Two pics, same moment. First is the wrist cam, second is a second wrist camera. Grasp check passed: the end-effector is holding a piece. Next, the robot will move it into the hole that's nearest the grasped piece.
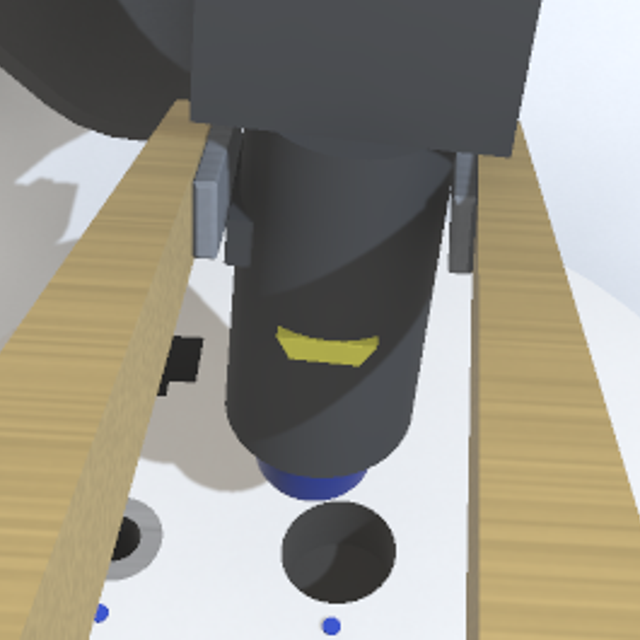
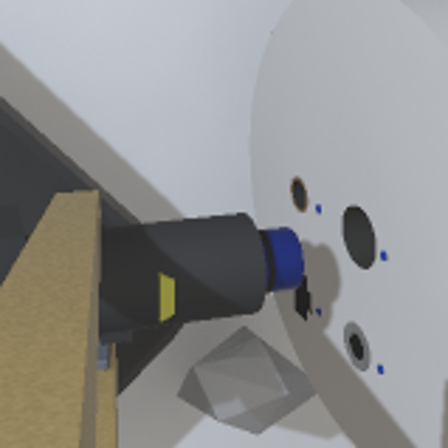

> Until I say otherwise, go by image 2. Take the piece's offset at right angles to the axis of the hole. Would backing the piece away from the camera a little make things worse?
Yes

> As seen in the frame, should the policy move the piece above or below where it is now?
Above

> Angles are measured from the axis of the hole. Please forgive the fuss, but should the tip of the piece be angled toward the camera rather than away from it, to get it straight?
No

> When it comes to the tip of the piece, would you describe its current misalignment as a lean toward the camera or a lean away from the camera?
Toward

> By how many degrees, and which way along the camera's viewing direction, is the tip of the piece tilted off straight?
1.9° toward the camera

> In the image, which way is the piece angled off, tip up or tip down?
Tip down

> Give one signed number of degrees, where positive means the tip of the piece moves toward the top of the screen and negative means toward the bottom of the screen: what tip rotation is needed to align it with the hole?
5.8
